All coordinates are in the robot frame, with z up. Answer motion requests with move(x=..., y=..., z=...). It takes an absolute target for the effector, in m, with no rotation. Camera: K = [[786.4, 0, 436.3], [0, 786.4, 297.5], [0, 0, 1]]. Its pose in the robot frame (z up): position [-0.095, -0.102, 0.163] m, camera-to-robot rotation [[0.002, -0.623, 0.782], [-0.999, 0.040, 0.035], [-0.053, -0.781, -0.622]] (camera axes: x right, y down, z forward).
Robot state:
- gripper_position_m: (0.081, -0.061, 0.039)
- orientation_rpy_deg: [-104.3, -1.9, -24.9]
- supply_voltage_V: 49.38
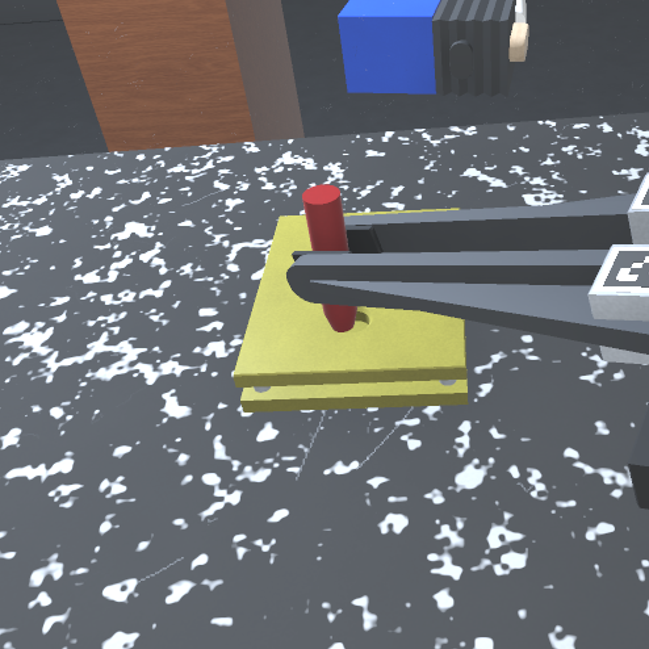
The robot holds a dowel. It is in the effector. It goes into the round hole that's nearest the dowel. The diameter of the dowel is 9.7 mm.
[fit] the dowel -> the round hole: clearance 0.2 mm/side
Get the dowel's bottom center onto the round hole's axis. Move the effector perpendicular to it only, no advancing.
move(x=0.086, y=-0.063, z=0.039)
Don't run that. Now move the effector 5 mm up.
move(x=0.081, y=-0.061, z=0.044)
